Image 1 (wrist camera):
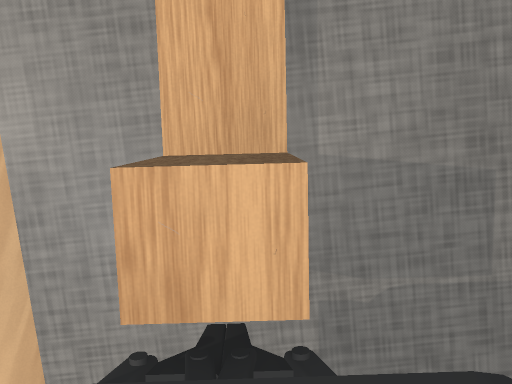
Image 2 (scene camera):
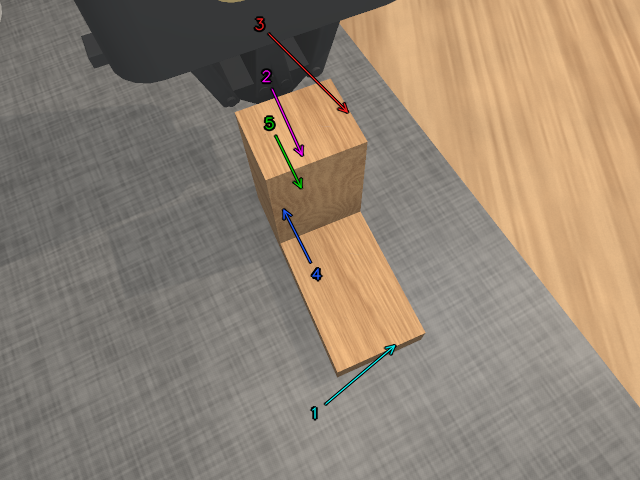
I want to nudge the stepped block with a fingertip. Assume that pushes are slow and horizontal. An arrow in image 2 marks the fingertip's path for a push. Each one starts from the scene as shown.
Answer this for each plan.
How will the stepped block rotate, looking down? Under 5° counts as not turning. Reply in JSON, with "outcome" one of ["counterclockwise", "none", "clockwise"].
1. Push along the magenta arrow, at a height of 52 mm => {"outcome": "none"}
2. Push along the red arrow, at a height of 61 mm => {"outcome": "clockwise"}
